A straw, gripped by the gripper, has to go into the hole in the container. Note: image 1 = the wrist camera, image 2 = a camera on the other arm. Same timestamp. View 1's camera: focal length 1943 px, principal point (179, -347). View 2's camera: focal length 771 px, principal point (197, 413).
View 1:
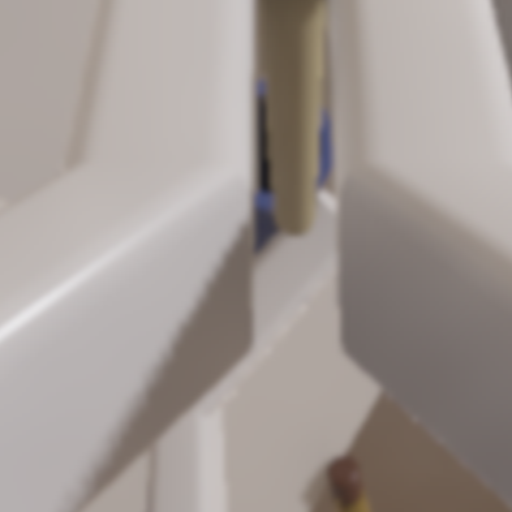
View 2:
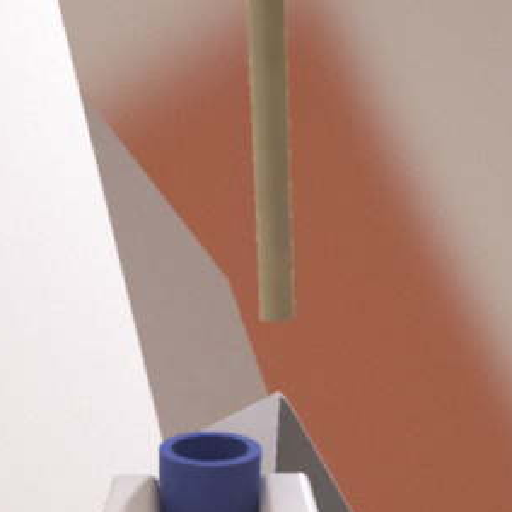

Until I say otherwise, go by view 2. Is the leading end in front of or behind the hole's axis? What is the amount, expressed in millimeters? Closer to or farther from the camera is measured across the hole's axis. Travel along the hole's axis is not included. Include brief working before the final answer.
Leading end at (277, 317), hole at (210, 447)
Gap along the axis ≈ 22.0 mm
Pushed straight in, it lands at (272, 465)
Its miss has a component of 16.1 px toward the viewer
Scale that way ≈ 2.24 px/mm
Offset = 16.1 / 2.24 = 7.2 mm
Final answer: 7.2 mm in front
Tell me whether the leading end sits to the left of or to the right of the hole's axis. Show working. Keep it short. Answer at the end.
Leading end at (277, 317), hole at (210, 447)
Gap along the axis ≈ 22.0 mm
Pushed straight in, it lands at (272, 465)
Its miss has a component of 62.9 px to the right
Scale that way ≈ 6.53 px/mm
Offset = 62.9 / 6.53 = 9.6 mm
Final answer: right
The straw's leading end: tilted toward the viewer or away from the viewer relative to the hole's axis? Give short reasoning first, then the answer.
Leading end at (277, 317)
30 mm back along its center line: (269, 86)
If it were straight, that would be at (284, 86)
The difference has a component of 1.6 px toward the viewer
At about 0.95 px/mm, that's 1.6 / 0.95 = 1.7 mm
Its rear end leans asin(1.7 / 30) = 3° that way, so its leading end points away from the viewer
Final answer: away
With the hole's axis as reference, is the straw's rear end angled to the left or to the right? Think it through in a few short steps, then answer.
Leading end at (277, 317)
30 mm back along its center line: (269, 86)
If it were straight, that would be at (284, 86)
The difference has a component of 16.2 px to the left
At about 7.85 px/mm, that's 16.2 / 7.85 = 2.1 mm
Its rear end leans asin(2.1 / 30) = 4° that way, so its leading end points to the right
Final answer: left
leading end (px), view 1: (294, 215)
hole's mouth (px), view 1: (272, 143)
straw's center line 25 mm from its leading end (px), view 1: (294, 176)
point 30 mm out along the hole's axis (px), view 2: (211, 254)
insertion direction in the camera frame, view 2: [0.00, 0.96, 0.29]
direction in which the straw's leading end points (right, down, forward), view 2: [0.07, 0.94, 0.34]
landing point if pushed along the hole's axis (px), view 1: (280, 241)
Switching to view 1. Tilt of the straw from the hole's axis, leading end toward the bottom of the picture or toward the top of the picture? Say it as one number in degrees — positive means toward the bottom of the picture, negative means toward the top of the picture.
1
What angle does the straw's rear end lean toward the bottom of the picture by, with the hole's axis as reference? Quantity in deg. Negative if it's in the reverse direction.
-1
